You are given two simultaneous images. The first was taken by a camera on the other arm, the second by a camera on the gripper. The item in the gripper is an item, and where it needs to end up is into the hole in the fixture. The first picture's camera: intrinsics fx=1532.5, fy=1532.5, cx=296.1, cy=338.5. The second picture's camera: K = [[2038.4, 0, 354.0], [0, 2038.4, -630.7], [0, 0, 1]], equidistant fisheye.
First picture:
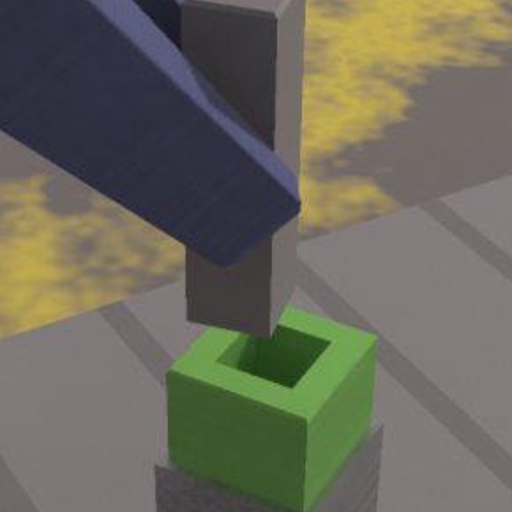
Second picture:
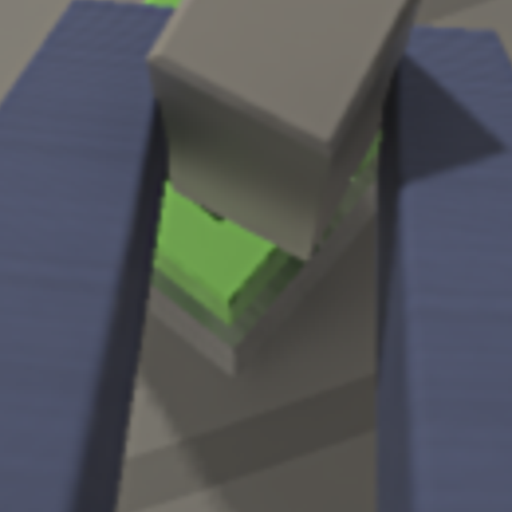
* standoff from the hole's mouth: 11.2 mm
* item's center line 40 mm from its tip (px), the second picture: (287, 30)
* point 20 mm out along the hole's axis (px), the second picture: (206, 64)
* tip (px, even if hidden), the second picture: (276, 163)

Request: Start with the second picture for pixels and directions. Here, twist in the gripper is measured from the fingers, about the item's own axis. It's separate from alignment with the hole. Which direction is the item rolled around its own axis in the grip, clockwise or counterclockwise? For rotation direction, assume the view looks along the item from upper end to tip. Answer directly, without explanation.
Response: clockwise
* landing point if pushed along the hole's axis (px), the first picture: (240, 378)
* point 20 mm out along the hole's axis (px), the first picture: (277, 223)
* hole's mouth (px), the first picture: (273, 351)
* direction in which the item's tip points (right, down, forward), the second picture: [-0.05, 0.54, 0.84]
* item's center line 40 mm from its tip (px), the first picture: (244, 8)

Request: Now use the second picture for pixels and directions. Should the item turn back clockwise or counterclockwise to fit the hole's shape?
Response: clockwise
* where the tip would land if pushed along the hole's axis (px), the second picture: (273, 189)
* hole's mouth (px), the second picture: (210, 122)

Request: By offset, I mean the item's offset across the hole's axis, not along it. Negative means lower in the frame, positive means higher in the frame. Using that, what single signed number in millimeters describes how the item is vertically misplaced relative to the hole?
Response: -5.2 mm
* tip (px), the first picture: (241, 308)

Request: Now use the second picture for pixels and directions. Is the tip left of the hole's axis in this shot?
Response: no

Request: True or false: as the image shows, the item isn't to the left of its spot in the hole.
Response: True

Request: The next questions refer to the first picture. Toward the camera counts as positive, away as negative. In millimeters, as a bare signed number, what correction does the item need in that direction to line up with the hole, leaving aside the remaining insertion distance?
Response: -5.7
